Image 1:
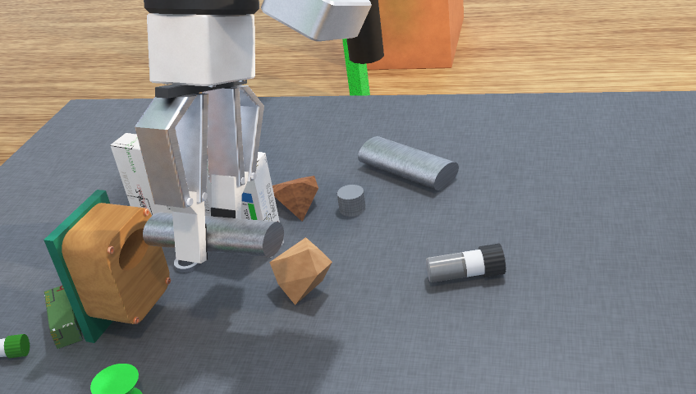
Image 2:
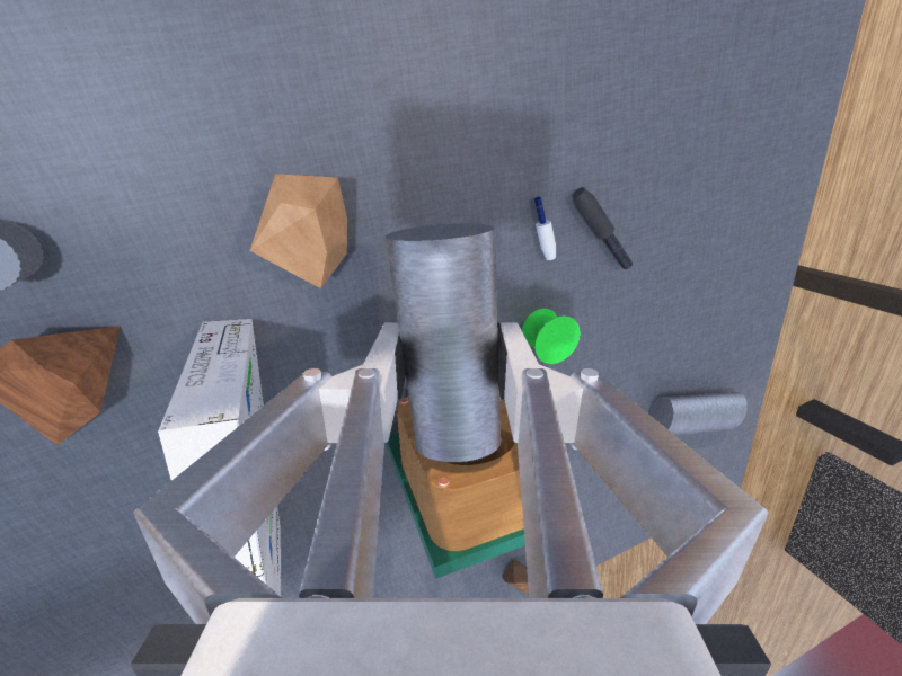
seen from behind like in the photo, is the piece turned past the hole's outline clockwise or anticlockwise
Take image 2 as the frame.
clockwise

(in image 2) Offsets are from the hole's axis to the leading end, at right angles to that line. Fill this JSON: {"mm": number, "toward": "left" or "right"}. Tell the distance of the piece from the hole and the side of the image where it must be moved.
{"mm": 7.6, "toward": "right"}

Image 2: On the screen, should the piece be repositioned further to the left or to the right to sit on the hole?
It should be repositioned further to the right.

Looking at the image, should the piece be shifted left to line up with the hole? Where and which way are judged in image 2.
No

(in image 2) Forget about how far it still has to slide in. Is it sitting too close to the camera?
Yes

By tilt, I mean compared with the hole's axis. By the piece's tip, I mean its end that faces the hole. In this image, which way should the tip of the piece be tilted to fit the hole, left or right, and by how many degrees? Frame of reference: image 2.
Left, 3 degrees

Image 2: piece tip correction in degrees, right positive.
-3
